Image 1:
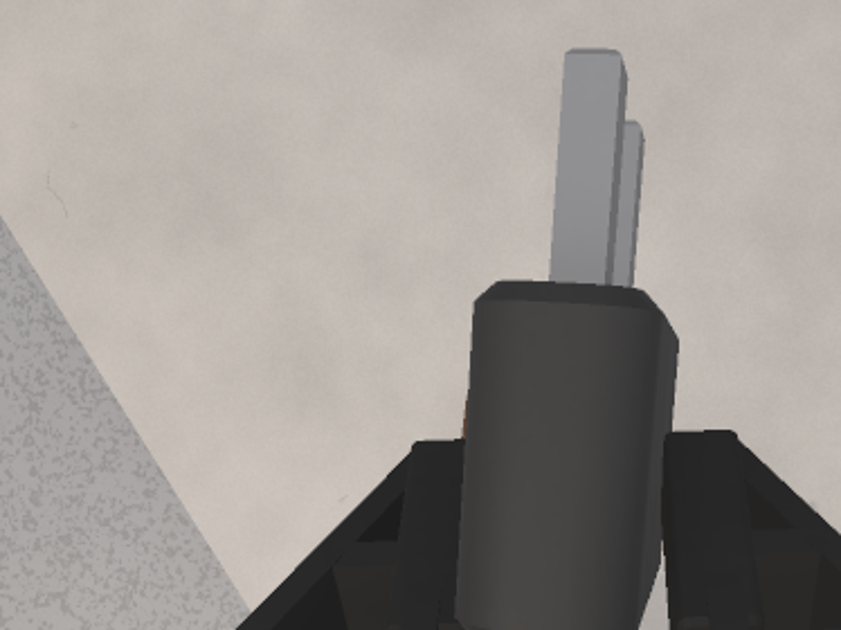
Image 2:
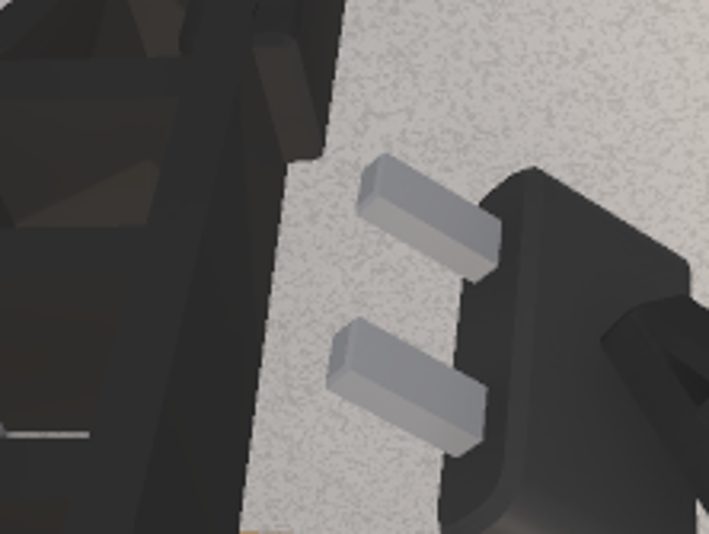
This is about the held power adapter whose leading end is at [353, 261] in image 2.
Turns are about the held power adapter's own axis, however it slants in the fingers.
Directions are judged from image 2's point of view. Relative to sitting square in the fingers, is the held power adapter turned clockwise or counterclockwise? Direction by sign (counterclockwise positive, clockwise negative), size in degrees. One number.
-5
